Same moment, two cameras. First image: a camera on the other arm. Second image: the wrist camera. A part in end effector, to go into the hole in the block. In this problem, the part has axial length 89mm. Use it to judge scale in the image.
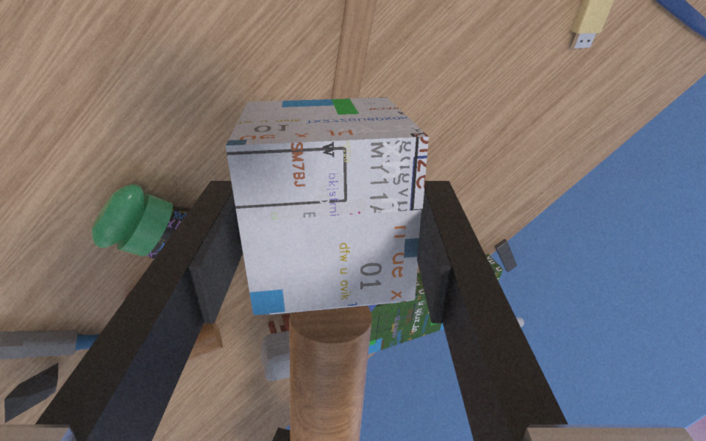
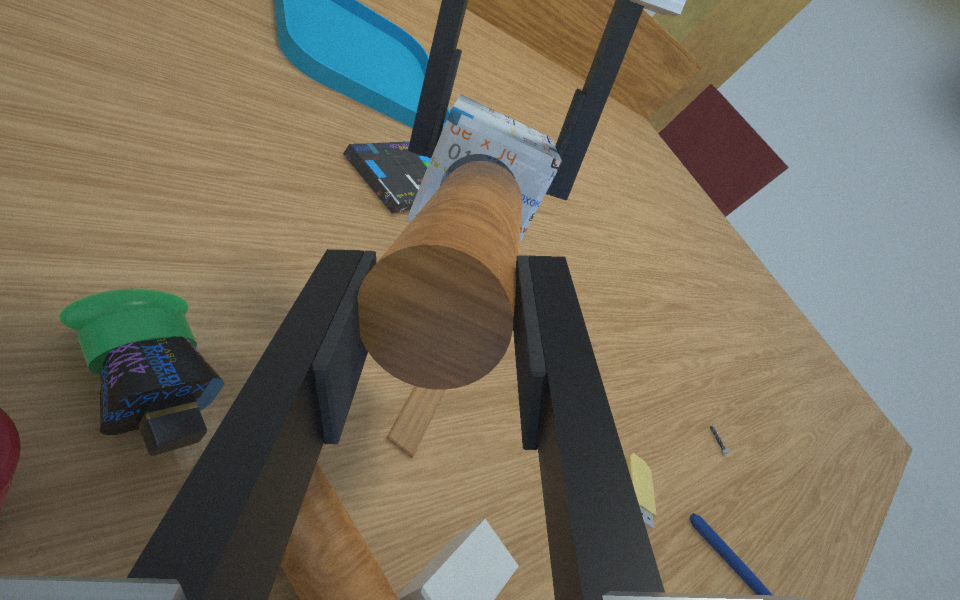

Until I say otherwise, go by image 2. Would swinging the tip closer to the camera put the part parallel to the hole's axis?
Yes

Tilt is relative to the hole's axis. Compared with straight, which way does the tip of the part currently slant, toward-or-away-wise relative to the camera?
Away from the camera

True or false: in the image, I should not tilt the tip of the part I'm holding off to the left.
False

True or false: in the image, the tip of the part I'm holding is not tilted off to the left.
True

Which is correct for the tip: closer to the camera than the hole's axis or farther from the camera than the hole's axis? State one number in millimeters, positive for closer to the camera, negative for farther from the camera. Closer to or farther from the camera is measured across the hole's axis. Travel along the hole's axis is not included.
+2.1

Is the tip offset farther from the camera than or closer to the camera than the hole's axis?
Closer
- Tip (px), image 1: (331, 314)
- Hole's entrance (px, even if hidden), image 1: (326, 267)
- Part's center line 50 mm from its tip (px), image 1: (325, 423)
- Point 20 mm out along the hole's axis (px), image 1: (328, 317)
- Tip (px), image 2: (481, 202)
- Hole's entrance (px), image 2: (478, 193)
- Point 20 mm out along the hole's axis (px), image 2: (475, 211)
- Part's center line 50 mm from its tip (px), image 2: (462, 249)
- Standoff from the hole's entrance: 16.6 mm
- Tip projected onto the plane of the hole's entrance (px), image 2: (483, 188)
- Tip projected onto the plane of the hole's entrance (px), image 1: (329, 271)

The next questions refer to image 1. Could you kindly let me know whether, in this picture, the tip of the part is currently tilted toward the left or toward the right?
The tip is tilted toward the right.

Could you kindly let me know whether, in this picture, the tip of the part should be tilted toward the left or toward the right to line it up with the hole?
The tip should be tilted toward the left.

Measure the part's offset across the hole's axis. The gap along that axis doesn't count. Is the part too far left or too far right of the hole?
right

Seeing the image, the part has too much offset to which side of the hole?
The right
